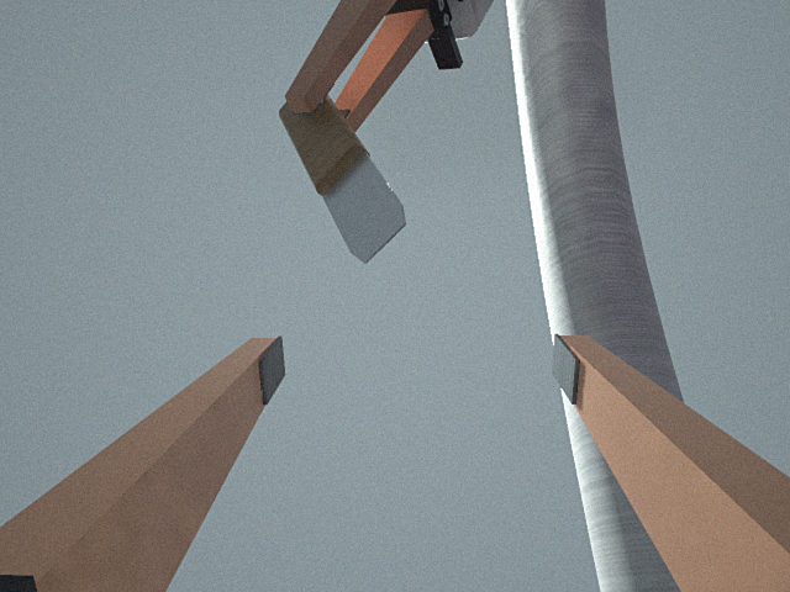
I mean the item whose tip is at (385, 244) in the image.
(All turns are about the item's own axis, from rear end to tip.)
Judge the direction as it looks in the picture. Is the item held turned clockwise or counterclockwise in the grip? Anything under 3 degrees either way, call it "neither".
Counterclockwise
